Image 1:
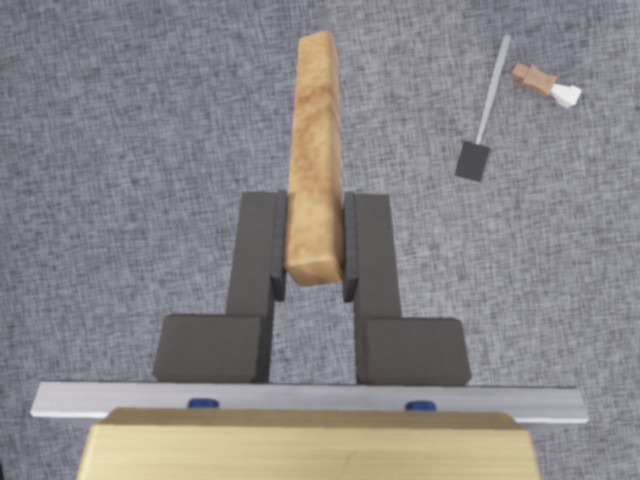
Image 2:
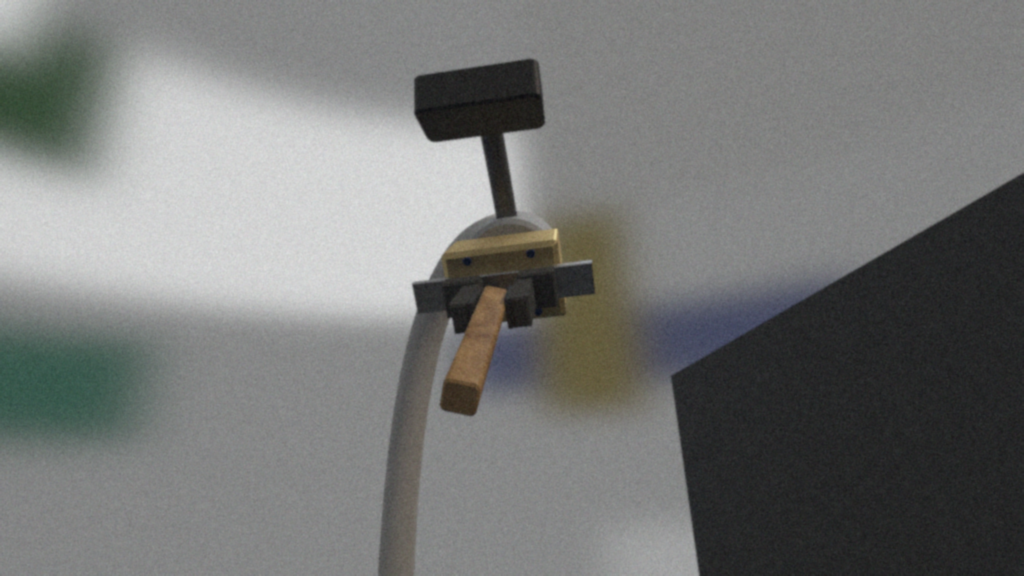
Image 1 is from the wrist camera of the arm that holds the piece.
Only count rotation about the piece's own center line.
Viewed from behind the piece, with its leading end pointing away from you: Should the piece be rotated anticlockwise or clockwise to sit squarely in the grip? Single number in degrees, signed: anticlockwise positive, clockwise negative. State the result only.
-19
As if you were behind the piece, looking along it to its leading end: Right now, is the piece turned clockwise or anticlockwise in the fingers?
anticlockwise
